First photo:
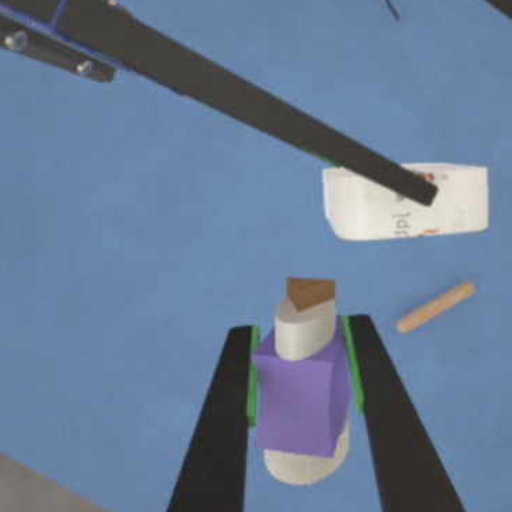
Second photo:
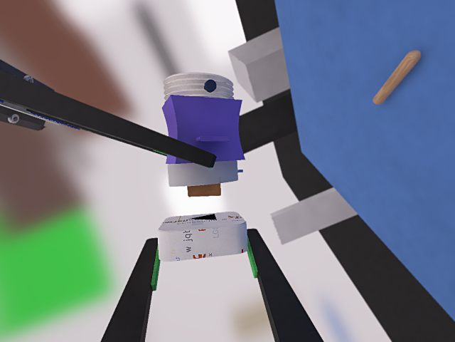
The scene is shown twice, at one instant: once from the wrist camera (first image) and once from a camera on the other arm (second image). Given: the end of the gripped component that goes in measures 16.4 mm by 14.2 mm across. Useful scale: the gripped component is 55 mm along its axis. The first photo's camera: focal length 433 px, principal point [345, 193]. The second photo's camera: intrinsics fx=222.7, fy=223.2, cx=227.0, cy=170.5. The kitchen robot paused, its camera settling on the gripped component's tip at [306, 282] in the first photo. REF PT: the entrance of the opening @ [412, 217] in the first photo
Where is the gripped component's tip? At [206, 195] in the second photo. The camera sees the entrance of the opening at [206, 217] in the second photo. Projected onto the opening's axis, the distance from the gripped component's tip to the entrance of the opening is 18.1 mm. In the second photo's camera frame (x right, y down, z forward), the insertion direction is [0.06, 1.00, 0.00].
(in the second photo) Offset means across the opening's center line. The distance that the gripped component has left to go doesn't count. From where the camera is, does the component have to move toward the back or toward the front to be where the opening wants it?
back

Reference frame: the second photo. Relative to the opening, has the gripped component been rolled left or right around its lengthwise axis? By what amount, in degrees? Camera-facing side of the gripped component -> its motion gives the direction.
18° right

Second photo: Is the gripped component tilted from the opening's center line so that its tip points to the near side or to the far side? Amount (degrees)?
3° to the far side

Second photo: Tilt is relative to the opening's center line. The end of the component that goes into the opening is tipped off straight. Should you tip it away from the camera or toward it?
toward

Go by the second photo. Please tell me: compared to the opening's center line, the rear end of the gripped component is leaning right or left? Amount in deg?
0°

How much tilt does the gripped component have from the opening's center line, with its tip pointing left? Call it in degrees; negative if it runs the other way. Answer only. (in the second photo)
0

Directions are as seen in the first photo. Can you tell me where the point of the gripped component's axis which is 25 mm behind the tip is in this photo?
[307, 358]

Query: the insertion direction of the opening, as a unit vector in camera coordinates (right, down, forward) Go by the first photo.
[-0.05, -0.99, -0.11]

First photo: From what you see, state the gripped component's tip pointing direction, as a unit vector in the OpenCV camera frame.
[0.01, -0.99, -0.10]

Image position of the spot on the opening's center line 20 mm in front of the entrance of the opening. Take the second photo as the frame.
[204, 186]

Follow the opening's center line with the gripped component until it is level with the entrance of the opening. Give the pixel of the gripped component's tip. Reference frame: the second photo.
[208, 231]

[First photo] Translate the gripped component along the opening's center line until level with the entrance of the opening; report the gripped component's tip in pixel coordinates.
[303, 225]
